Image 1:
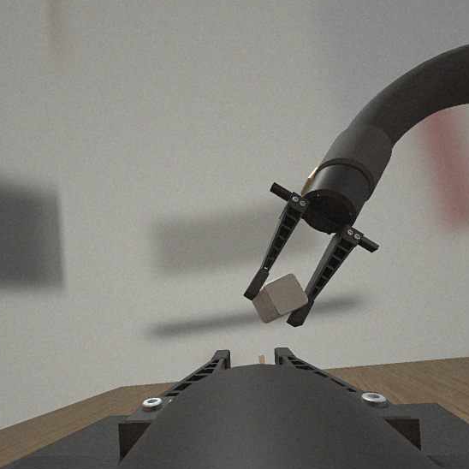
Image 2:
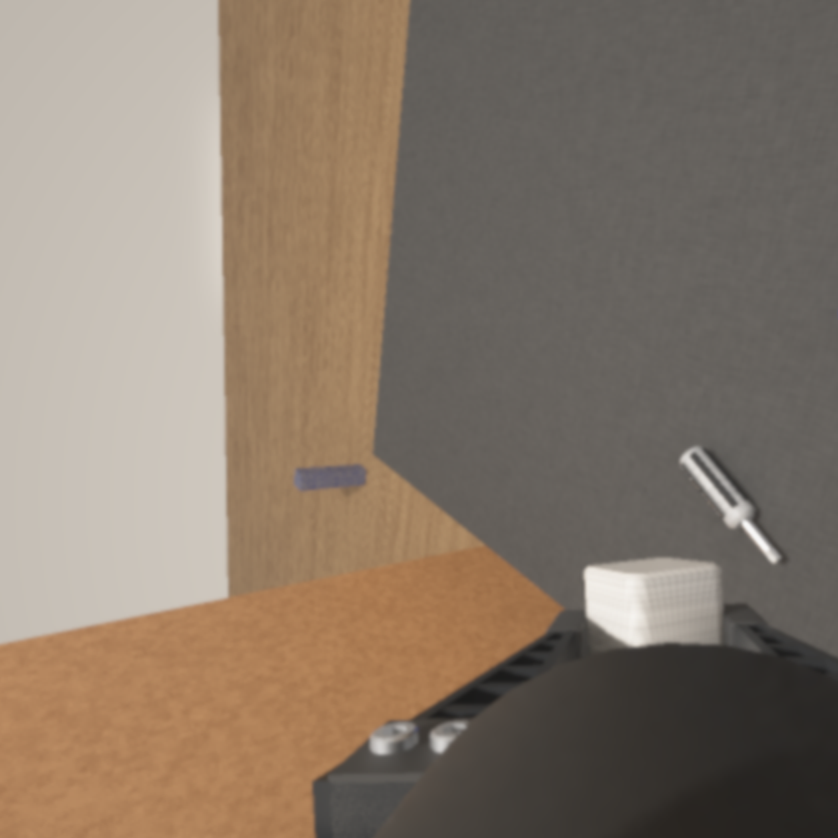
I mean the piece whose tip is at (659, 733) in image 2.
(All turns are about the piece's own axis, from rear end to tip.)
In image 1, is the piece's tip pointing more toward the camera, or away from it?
toward
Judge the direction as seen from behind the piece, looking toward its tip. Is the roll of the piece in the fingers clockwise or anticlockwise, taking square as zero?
anticlockwise
